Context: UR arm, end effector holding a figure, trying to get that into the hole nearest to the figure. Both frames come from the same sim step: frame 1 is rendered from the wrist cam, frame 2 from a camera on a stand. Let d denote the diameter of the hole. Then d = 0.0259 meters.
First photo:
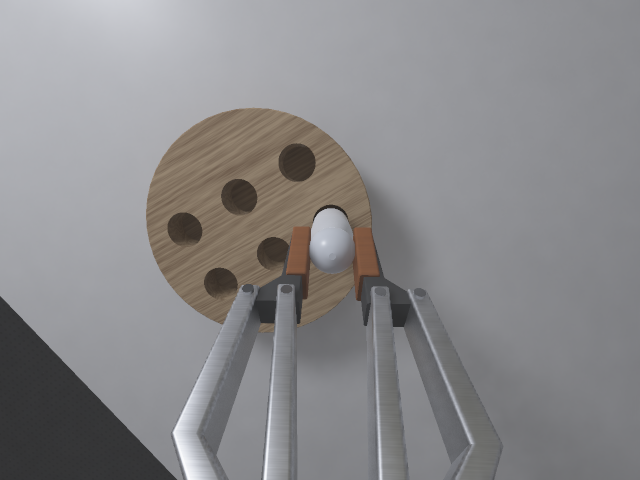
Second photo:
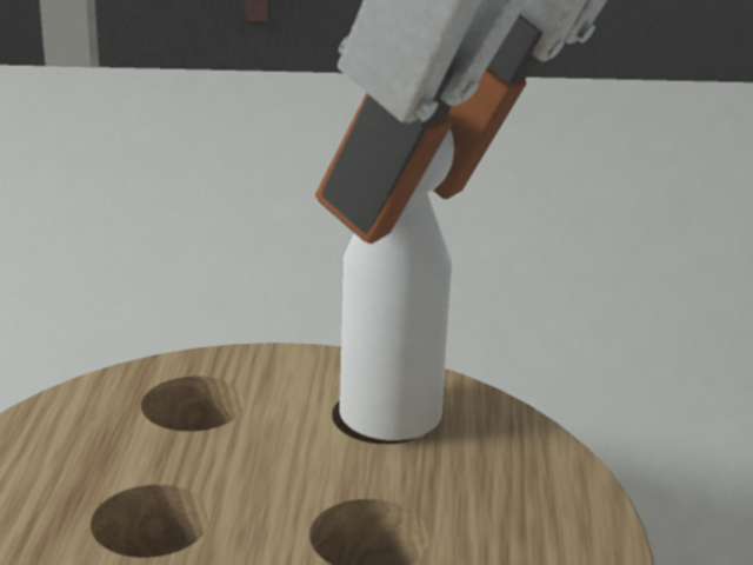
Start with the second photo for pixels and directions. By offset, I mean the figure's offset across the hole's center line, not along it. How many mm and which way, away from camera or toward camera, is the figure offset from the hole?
1.0 mm toward the camera.
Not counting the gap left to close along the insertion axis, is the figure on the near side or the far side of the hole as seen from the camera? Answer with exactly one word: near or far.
near
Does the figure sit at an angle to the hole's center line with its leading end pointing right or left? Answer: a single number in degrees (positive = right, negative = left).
0
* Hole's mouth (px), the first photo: (330, 222)
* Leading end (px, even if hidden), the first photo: (330, 225)
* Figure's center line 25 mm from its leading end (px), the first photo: (331, 232)
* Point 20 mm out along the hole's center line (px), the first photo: (331, 227)
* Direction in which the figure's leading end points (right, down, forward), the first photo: [0.04, -0.23, 0.97]
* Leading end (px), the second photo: (390, 412)
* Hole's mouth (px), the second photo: (383, 415)
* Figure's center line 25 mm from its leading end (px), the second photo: (394, 324)
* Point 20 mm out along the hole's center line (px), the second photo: (386, 345)
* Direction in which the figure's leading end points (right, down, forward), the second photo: [-0.03, 0.89, 0.46]
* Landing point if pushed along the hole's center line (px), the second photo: (390, 417)
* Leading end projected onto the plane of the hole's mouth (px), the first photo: (330, 225)
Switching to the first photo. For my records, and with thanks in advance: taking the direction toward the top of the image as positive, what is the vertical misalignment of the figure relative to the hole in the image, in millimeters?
-2.1 mm
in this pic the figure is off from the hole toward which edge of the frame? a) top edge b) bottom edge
b
